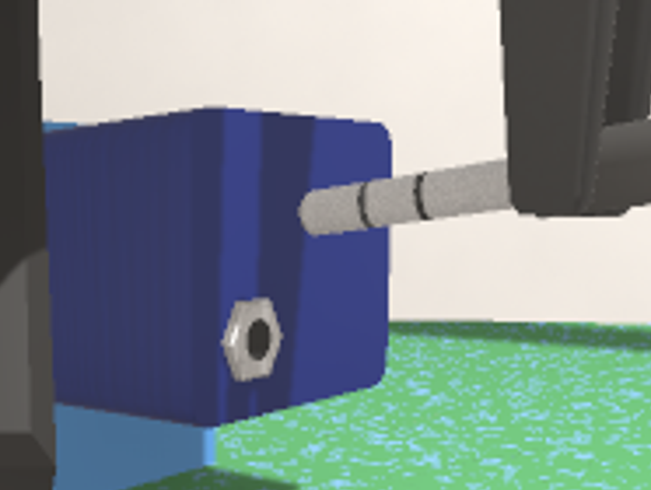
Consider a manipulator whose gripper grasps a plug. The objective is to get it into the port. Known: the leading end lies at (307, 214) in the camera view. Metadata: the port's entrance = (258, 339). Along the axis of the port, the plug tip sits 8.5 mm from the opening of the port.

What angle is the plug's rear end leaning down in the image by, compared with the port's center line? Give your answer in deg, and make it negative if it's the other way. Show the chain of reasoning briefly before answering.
Leading end at (307, 214)
30 mm back along its center line: (536, 179)
If it were straight, that would be at (531, 205)
The difference has a component of 26.9 px up in the image
At about 8.32 px/mm, that's 26.9 / 8.32 = 3.2 mm
Its rear end leans asin(3.2 / 30) = 6° that way, so its leading end points down in the image
Answer: -6
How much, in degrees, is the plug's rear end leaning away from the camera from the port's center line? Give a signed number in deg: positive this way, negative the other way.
+4
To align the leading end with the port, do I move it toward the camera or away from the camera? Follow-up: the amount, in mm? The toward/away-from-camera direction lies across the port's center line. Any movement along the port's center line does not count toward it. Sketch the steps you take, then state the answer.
Leading end at (307, 214), port at (258, 339)
Gap along the axis ≈ 8.5 mm
Pushed straight in, it lands at (256, 216)
Its miss has a component of 7.5 px toward the camera
Scale that way ≈ 3.75 px/mm
Offset = 7.5 / 3.75 = 2.0 mm
Answer: away, 2.0 mm
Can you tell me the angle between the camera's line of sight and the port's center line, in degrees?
57°
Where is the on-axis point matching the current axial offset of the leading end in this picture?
(308, 343)
